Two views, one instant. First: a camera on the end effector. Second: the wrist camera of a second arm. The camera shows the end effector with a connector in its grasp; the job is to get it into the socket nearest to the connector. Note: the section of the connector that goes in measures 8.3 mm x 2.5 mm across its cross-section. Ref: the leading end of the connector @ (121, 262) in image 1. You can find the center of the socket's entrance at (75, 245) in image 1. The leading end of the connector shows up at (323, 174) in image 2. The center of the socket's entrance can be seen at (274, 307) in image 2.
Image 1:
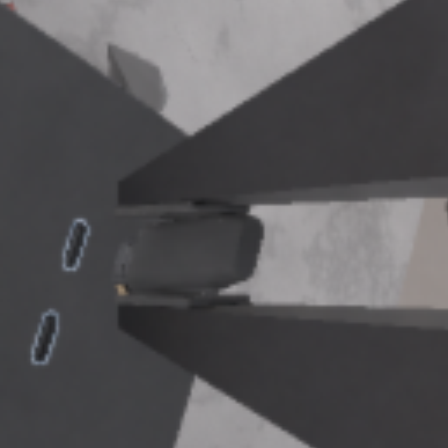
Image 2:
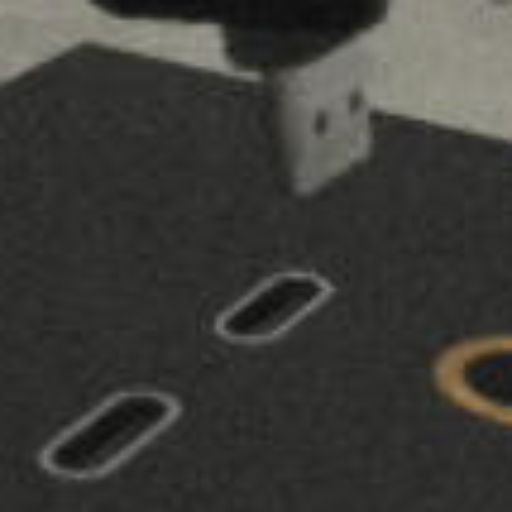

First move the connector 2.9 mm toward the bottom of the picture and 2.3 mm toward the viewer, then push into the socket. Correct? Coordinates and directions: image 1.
No. That move goes the wrong way. Tilt the connector's back end 3.6° toward the bottom of the picture and 9.9° away from the viewer, pivoting on its tip. Move the connector 2.9 mm toward the top of the picture and 2.3 mm toward the viewer. Then guide it straight in.
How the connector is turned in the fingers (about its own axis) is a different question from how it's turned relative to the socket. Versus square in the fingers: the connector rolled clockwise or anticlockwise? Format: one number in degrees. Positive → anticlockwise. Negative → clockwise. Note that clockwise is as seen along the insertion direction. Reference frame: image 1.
-23.2
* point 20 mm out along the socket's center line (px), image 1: (156, 243)
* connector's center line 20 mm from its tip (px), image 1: (194, 254)
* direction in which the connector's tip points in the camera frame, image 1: [-0.44, 0.07, 0.90]
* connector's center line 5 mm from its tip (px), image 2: (313, 79)
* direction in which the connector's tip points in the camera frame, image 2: [0.13, 0.85, 0.51]
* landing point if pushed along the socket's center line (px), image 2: (310, 334)
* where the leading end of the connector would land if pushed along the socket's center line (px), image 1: (85, 261)
